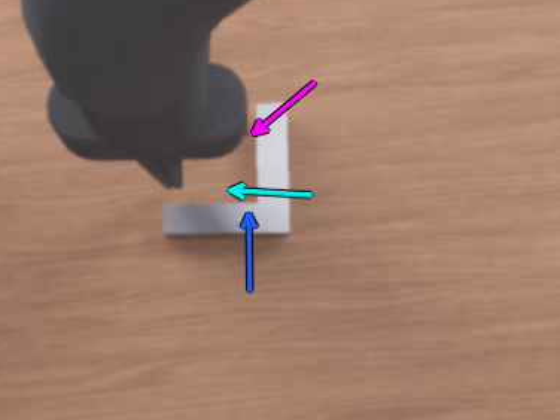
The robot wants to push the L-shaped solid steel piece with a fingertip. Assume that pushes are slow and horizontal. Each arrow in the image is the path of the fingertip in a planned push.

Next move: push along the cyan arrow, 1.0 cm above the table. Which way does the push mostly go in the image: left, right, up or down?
left

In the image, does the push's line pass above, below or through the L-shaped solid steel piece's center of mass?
Through it

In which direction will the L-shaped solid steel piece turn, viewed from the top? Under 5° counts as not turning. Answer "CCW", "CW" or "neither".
neither
